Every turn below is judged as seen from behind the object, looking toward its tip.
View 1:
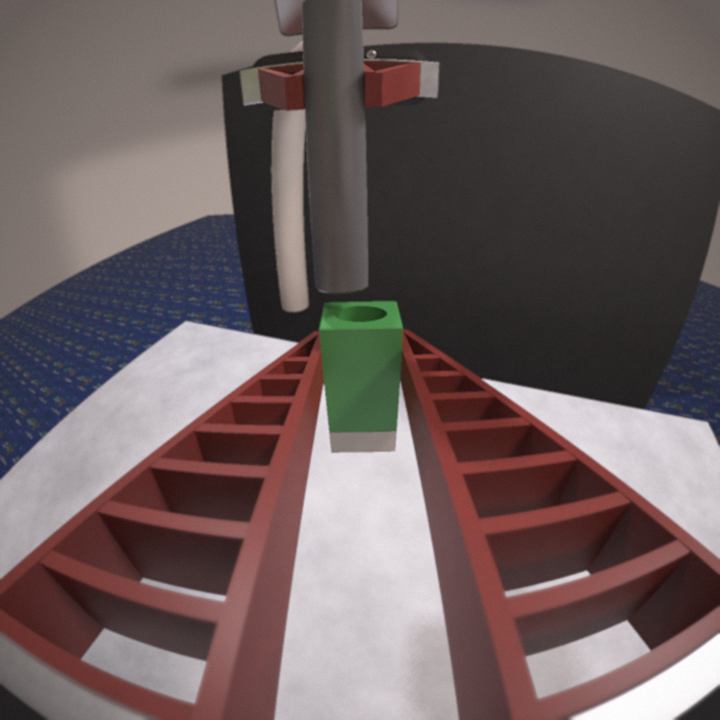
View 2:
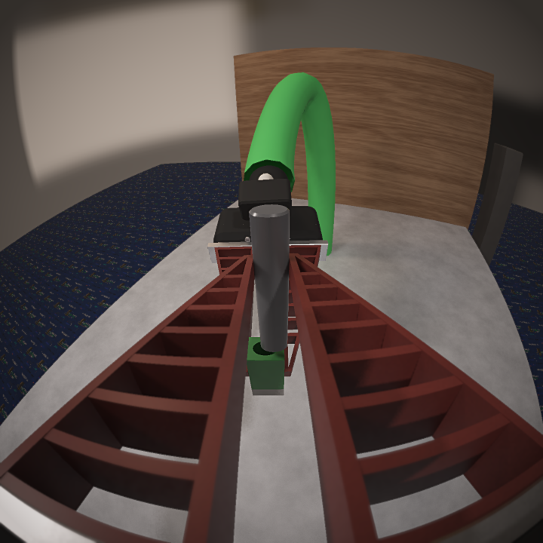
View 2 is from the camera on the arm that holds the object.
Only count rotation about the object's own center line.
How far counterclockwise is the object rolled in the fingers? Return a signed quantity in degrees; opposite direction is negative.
0
